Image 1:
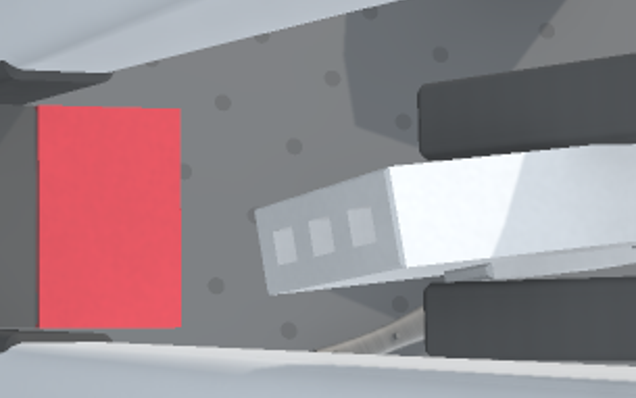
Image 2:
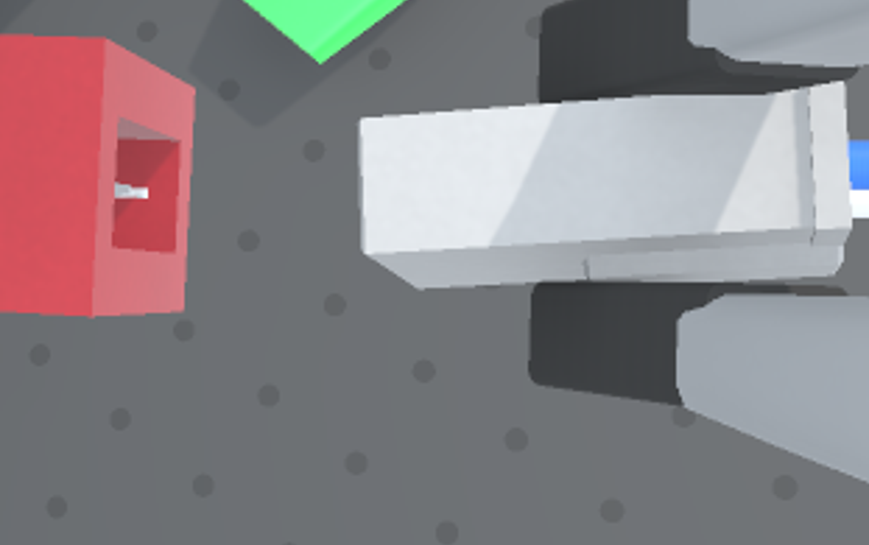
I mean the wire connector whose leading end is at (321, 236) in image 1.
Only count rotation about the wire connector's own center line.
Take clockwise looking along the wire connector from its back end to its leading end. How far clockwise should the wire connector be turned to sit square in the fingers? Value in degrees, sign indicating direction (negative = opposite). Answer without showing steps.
-5
